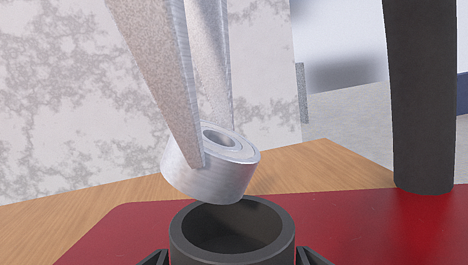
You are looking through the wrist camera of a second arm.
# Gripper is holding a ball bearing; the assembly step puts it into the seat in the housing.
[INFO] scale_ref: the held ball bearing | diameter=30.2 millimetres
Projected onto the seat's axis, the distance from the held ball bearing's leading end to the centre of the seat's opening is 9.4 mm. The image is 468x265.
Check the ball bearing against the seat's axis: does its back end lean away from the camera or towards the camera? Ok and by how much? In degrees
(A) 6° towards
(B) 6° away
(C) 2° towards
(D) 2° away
A
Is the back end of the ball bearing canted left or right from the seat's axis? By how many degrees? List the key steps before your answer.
Leading end at (203, 176)
10 mm back along its center line: (213, 151)
If it were straight, that would be at (202, 148)
The difference has a component of 11.8 px right
At about 3.01 px/mm, that's 11.8 / 3.01 = 3.9 mm
Its back end leans asin(3.9 / 10) = 23° that way, so its leading end points left
So: 23° right
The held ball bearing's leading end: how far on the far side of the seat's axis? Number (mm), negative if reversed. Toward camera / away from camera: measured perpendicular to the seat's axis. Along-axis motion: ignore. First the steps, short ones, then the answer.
Leading end at (203, 176), seat at (231, 221)
Gap along the axis ≈ 9.4 mm
Pushed straight in, it lands at (204, 201)
Its miss has a component of 21.1 px away from the camera
Scale that way ≈ 1.54 px/mm
Offset = 21.1 / 1.54 = 13.7 mm
So: 13.7
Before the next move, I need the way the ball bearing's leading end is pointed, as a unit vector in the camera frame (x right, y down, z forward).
[-0.39, 0.88, 0.28]
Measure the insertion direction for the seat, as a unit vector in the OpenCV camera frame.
[0.01, 0.97, 0.23]
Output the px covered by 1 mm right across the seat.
3.3
